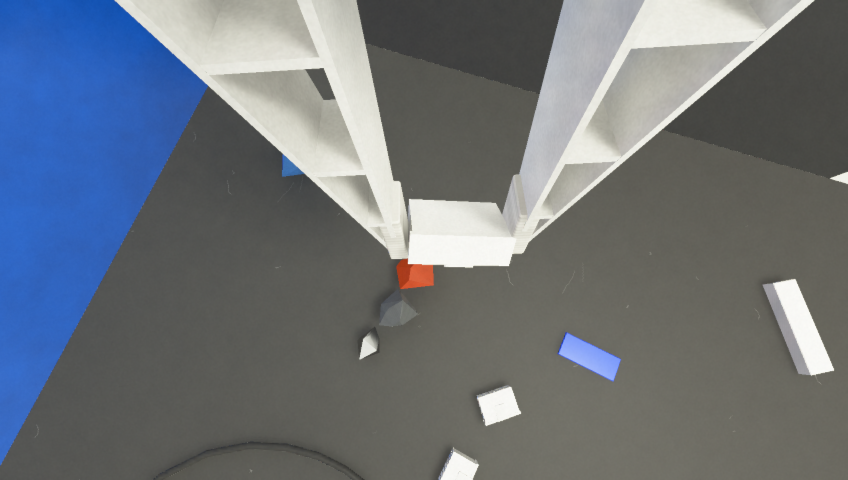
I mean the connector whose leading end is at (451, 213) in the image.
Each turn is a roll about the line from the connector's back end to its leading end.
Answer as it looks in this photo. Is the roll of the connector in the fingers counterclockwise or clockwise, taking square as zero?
clockwise
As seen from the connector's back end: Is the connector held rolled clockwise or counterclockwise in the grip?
clockwise
